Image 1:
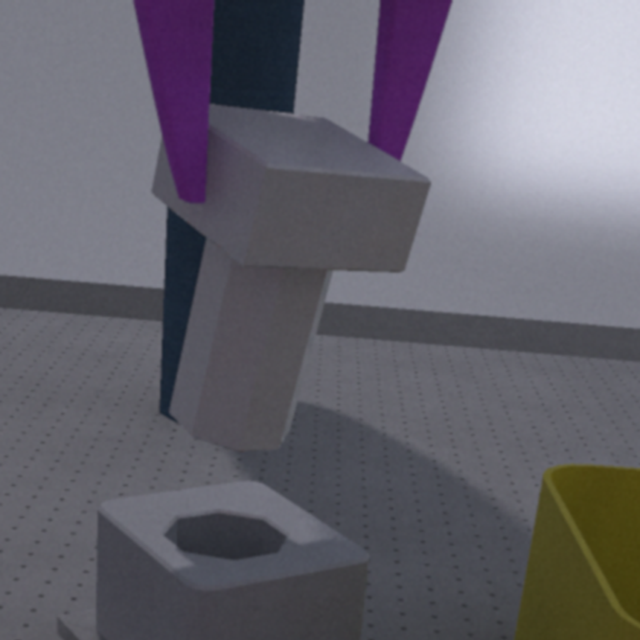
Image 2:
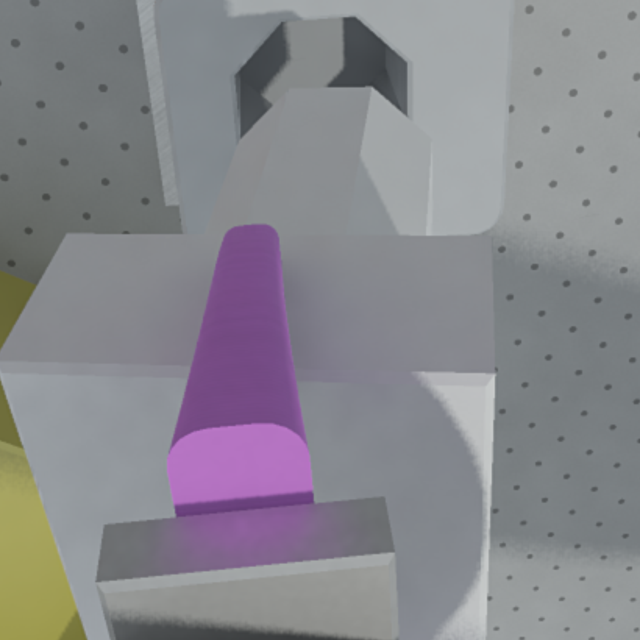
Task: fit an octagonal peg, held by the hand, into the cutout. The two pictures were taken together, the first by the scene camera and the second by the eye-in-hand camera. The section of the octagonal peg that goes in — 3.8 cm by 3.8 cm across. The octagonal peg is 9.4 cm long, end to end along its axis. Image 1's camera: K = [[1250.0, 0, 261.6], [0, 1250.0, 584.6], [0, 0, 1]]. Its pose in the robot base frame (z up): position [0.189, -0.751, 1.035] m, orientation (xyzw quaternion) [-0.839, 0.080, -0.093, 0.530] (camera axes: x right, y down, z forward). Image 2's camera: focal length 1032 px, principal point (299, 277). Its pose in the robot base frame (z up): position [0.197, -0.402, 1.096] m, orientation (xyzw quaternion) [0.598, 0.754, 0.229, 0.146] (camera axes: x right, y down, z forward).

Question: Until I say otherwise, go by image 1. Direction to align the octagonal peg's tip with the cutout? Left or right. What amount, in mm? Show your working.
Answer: Tip at (229, 424), cutout at (225, 533)
Gap along the axis ≈ 39.3 mm
Pushed straight in, it lands at (222, 533)
Its miss has a component of 3.5 px left
Scale that way ≈ 2.9 px/mm
Offset = 3.5 / 2.9 = 1.2 mm
Final answer: right, 1.2 mm
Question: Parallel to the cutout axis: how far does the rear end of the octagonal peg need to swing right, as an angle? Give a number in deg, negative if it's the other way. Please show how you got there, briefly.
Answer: Tip at (229, 424)
50 mm back along its center line: (264, 281)
If it were straight, that would be at (238, 272)
The difference has a component of 25.9 px right
At about 3.2 px/mm, that's 25.9 / 3.2 = 8.1 mm
Its rear end leans asin(8.1 / 50) = 9° that way, so its tip points left
Final answer: -9
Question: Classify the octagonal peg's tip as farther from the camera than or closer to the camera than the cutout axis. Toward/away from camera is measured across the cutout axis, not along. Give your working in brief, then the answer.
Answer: Image 1: tip at (229, 424), cutout at (225, 533)
Image 2: tip at (337, 171), cutout at (323, 104)
Let g be the gap along the axis, d the offset away from image 1's camera, and s the offset to the right in image 1
s ≈ -1.2 mm
In image 1 it looks 36.1 mm out along the axis: 0.92 g + 0.38 d = 36.1
In image 2 it looks 0.3 mm across the axis (right is positive): 0.79 d - 0.62 s = 0.3
Solving: g = 39.5 mm, d = -0.6 mm
Final answer: closer
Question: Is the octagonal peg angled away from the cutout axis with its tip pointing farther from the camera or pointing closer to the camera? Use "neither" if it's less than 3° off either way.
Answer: farther
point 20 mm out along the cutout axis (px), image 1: (229, 478)
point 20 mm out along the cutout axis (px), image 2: (329, 139)
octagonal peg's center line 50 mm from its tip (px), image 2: (305, 327)
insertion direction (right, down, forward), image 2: [-0.05, -0.52, 0.85]
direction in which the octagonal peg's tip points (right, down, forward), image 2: [0.13, -0.59, 0.80]
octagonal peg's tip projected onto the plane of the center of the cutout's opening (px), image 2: (323, 98)
